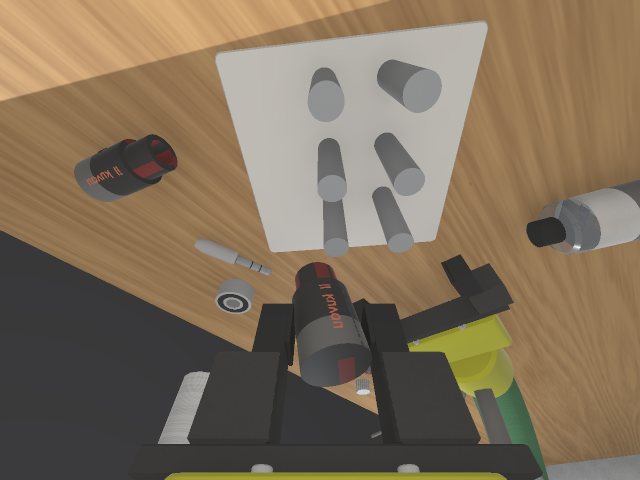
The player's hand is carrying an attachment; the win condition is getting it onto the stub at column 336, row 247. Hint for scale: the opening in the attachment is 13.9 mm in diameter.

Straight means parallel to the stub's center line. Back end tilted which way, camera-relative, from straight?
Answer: Toward the camera.
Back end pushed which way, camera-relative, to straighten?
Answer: Away from the camera.
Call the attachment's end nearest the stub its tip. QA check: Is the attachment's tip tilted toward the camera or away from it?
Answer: The tip is tilted 5° away from the camera.
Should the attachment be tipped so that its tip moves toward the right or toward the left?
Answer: Its tip should move toward the right.
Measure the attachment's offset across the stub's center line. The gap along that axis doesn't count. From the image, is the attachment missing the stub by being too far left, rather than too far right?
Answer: Yes
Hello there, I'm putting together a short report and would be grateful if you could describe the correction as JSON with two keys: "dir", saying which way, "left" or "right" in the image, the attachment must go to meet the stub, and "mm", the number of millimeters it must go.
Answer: {"dir": "right", "mm": 11.1}
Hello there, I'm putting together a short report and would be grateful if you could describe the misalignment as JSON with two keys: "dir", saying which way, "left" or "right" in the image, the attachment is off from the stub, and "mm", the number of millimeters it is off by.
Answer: {"dir": "left", "mm": 11.1}
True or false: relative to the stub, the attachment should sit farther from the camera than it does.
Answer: False
